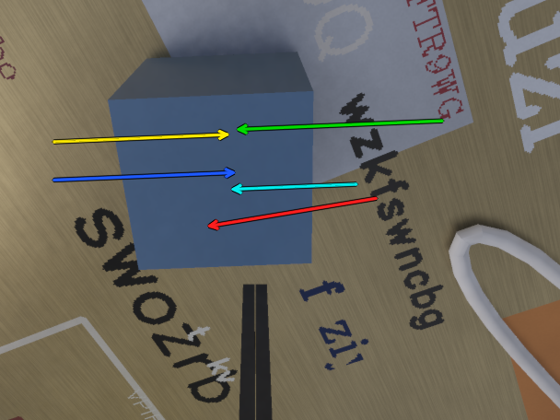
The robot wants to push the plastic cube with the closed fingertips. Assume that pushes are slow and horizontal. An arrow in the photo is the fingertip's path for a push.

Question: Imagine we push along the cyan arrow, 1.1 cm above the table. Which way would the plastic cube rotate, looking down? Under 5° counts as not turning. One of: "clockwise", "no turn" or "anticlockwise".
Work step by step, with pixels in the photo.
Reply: The push goes from (356, 184) to (233, 189).
In the photo, it goes mostly left.
The center of mass is at (223, 153). Projected to the push's height, it's at (225, 138).
The push's line passes below the center of mass.
Pushing left, below the center of mass, turns it clockwise.
Answer: clockwise
